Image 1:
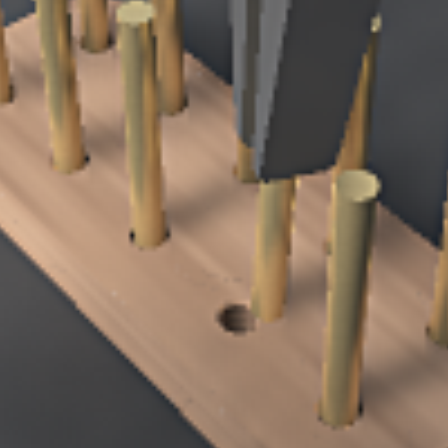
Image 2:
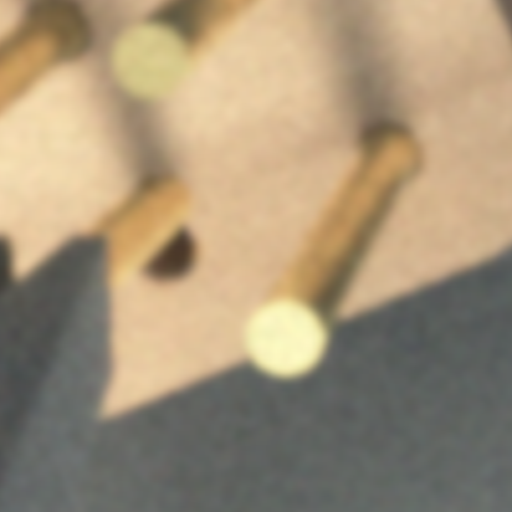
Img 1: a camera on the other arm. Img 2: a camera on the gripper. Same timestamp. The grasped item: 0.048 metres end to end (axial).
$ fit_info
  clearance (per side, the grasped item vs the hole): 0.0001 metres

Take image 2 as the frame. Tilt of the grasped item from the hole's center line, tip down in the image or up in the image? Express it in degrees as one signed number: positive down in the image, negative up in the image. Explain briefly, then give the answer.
Tip at (162, 201)
10 mm back along its center line: (124, 236)
If it were straight, that would be at (127, 244)
The difference has a component of 7.1 px up in the image
At about 13.71 px/mm, that's 7.1 / 13.71 = 0.5 mm
Its rear end leans asin(0.5 / 10) = 3° that way, so its tip points down in the image
Answer: 3
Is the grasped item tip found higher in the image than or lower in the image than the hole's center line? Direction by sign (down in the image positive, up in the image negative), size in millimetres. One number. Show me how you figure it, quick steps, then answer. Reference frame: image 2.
Tip at (162, 201), hole at (164, 249)
Gap along the axis ≈ 0.3 mm
Pushed straight in, it lands at (163, 200)
Its miss has a component of 49.3 px up in the image
Scale that way ≈ 12.95 px/mm
Offset = 49.3 / 12.95 = 3.8 mm
Answer: -3.8
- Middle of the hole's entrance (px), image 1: (238, 316)
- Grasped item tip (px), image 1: (267, 308)
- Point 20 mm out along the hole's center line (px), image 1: (238, 208)
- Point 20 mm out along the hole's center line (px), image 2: (90, 345)
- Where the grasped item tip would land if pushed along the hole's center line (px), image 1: (267, 309)
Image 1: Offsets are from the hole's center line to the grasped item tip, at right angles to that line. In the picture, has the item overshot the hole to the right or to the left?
It has overshot to the right.
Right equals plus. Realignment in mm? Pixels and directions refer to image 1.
-3.6 mm
